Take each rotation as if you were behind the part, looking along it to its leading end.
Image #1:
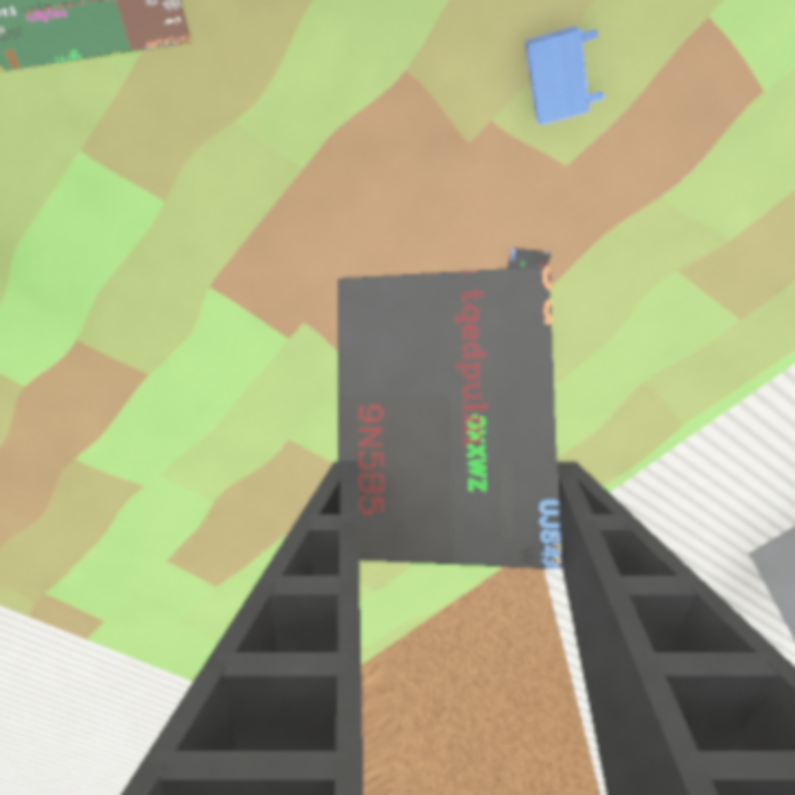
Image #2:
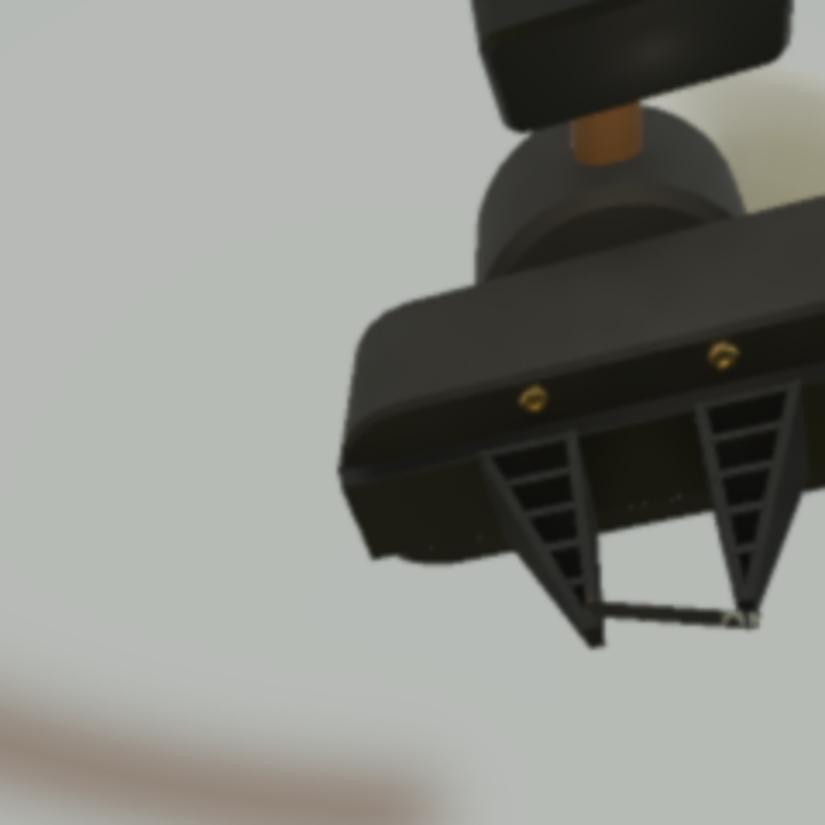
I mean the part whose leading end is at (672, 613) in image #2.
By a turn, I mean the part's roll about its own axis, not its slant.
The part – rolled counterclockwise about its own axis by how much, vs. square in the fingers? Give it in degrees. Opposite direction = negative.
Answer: 15
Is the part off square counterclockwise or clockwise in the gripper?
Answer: counterclockwise
